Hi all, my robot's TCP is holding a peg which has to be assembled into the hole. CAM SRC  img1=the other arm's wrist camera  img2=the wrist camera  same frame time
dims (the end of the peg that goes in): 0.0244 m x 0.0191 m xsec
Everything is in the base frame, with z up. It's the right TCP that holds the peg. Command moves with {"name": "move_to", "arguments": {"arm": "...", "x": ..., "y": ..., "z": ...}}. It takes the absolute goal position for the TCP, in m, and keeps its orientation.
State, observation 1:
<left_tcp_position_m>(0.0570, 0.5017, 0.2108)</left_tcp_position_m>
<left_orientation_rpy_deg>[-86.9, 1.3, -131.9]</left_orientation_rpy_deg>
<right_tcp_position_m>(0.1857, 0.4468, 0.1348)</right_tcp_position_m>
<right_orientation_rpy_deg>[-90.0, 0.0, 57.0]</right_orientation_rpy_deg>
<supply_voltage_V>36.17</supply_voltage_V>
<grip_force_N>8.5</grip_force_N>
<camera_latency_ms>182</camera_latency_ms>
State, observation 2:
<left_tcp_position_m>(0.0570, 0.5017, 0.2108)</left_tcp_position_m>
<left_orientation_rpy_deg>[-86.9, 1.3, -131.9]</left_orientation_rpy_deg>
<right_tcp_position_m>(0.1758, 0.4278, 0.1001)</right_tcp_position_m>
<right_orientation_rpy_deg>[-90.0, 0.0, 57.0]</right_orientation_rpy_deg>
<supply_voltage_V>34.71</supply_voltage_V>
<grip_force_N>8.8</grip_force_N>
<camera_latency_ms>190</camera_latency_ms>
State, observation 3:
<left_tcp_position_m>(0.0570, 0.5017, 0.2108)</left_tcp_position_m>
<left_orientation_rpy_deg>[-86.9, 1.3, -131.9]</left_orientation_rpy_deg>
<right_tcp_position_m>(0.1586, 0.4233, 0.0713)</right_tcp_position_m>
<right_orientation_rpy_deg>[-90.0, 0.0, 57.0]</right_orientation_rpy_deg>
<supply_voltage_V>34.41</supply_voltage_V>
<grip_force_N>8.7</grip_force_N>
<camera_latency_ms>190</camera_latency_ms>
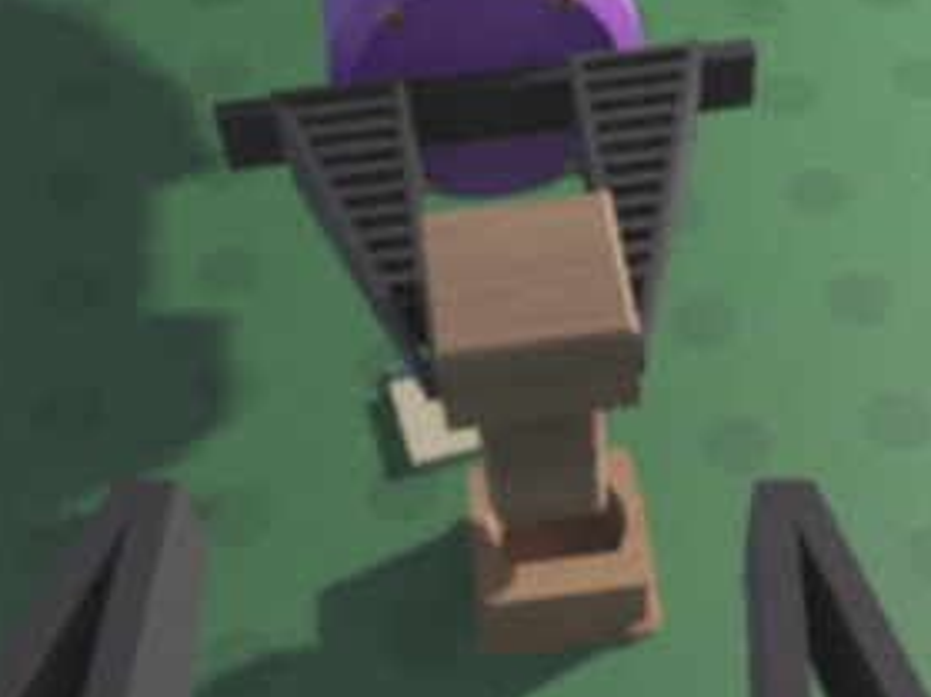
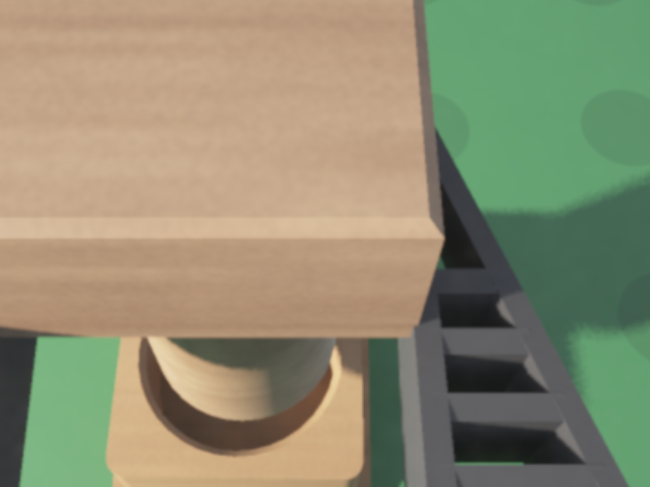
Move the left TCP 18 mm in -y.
{"name": "move_to", "arguments": {"arm": "left", "x": 0.0570, "y": 0.4837, "z": 0.2108}}
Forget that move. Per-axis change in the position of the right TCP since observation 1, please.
(-0.0271, -0.0235, -0.0635)
